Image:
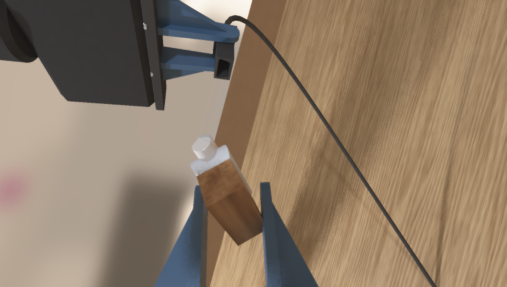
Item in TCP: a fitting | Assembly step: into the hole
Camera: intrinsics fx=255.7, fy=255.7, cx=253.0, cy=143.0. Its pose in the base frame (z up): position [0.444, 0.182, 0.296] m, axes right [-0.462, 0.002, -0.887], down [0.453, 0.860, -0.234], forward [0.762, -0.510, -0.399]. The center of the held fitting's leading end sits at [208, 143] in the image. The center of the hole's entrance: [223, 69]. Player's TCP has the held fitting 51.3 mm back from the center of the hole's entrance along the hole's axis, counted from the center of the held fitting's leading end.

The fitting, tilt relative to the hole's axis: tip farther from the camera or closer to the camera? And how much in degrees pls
farther, 26 deg
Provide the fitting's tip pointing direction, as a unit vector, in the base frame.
[0.49, -0.86, 0.15]
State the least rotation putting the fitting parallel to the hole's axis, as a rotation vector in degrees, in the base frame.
[7, -1, -30]
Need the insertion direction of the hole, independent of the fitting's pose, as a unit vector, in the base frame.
[0.00, -1.00, 0.04]
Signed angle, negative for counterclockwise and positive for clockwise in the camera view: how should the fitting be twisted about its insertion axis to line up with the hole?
29°
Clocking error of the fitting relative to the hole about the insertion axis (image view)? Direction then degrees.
CCW 29 deg
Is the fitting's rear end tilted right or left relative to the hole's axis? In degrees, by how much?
right, 16 deg
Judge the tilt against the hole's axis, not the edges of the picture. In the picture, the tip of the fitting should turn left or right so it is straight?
right
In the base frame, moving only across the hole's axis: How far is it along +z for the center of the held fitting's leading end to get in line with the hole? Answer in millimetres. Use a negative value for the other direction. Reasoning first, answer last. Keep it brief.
Move right ≈ 6.0 mm, along [-0.32, -0.03, -0.95]
Move farther from the camera ≈ -0.1 mm, along [0.95, -0.01, -0.32]
z: 6.0 × -0.95 + -0.1 × -0.32 = -5.7 mm
So: -5.7
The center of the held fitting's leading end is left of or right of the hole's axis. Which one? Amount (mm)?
left, 6.0 mm
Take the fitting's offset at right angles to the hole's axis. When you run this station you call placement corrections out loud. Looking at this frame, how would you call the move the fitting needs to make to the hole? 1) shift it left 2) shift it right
2
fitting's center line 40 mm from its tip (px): [233, 202]
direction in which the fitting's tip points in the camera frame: [-0.36, -0.55, 0.75]
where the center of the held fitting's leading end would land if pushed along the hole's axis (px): [213, 68]
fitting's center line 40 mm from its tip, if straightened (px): [203, 227]
